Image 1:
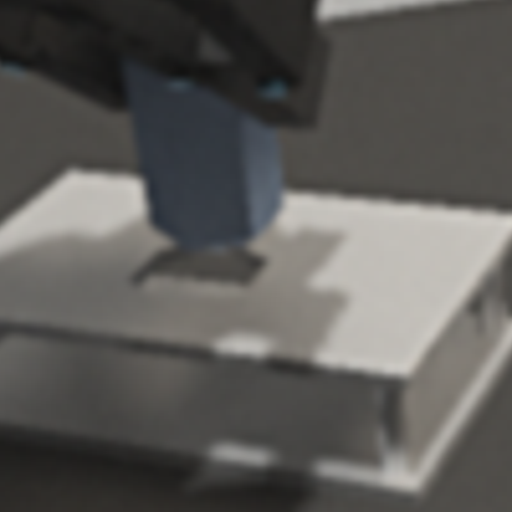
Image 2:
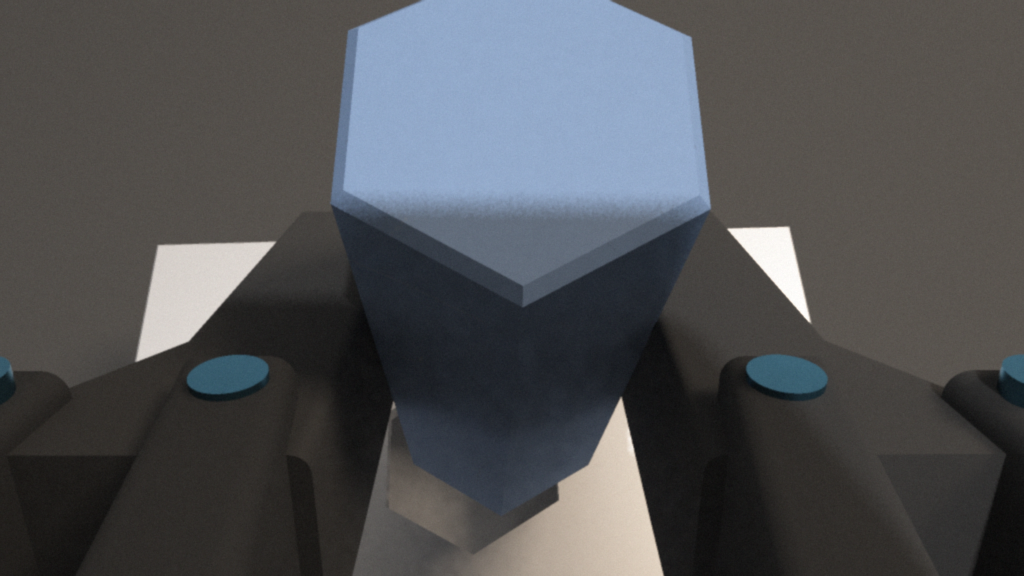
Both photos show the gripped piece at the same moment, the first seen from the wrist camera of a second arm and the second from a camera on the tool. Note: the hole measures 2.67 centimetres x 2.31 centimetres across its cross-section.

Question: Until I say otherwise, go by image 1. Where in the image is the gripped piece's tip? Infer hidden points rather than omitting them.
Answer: x=217, y=220
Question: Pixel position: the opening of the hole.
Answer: x=199, y=270
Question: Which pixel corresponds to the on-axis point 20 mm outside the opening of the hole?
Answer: x=186, y=171
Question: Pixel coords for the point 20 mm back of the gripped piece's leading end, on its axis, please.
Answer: x=203, y=121
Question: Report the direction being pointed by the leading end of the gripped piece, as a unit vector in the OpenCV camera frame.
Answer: [0.10, 0.86, 0.51]
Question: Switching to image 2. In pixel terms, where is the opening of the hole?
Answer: x=471, y=454
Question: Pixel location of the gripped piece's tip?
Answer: x=501, y=417
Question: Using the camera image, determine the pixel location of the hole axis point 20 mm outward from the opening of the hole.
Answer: x=465, y=401
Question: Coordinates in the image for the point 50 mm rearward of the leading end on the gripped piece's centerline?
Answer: x=513, y=231
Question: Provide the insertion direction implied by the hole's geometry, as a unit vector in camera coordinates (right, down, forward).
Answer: [0.00, 0.49, 0.87]
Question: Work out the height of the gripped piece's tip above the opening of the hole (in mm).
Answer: 9.9 mm
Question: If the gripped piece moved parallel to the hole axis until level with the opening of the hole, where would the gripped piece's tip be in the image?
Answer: x=502, y=442
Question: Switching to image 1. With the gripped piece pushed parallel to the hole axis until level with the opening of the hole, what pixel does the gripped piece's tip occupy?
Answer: x=223, y=268
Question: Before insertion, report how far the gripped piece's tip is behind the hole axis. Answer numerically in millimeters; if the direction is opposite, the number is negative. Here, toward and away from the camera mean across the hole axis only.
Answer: -0.7
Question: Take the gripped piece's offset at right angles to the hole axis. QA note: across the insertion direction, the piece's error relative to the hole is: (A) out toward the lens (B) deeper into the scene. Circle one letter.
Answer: A
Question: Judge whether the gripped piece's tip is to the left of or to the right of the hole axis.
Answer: right
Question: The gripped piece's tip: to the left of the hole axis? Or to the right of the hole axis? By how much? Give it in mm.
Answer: right, 4.5 mm
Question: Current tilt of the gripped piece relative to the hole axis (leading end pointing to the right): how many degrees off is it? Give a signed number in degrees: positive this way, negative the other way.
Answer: 1
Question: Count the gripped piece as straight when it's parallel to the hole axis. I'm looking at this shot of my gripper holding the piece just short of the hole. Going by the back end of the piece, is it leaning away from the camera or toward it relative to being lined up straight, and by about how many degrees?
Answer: Toward the camera, 4°
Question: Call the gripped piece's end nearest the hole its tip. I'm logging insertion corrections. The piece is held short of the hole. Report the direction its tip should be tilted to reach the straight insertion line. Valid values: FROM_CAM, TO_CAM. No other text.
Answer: TO_CAM
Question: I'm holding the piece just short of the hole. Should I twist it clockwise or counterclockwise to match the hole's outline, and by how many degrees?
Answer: Counterclockwise, 2 degrees.
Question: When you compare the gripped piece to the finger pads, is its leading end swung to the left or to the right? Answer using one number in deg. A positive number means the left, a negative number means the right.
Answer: 1
